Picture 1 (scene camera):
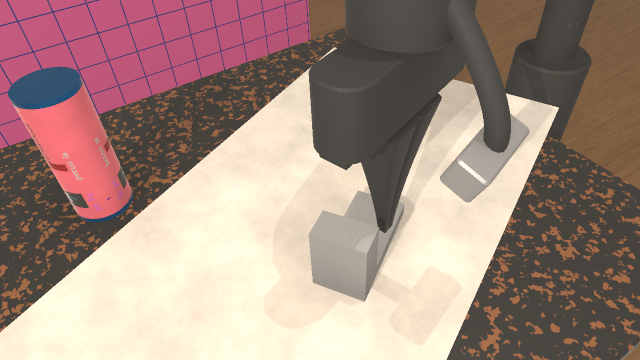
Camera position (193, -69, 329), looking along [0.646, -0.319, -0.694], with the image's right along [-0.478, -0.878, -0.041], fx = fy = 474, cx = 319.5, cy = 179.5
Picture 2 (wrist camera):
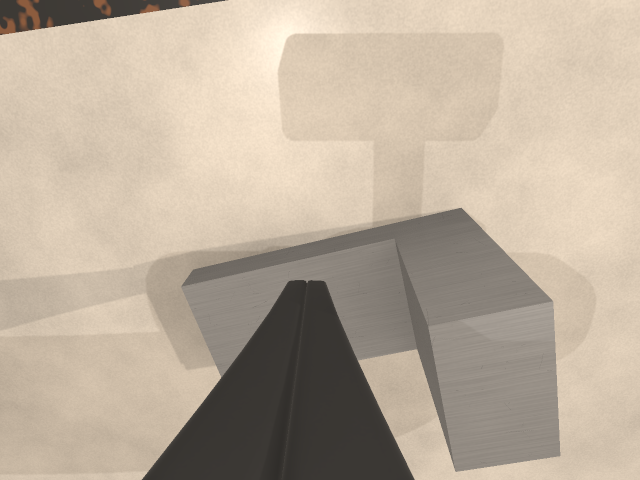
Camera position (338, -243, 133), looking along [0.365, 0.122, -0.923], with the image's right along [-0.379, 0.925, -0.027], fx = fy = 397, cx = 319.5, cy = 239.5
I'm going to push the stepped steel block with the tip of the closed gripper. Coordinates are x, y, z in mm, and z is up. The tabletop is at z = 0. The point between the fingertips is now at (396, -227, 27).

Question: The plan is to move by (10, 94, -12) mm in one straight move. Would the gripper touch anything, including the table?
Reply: Yes.
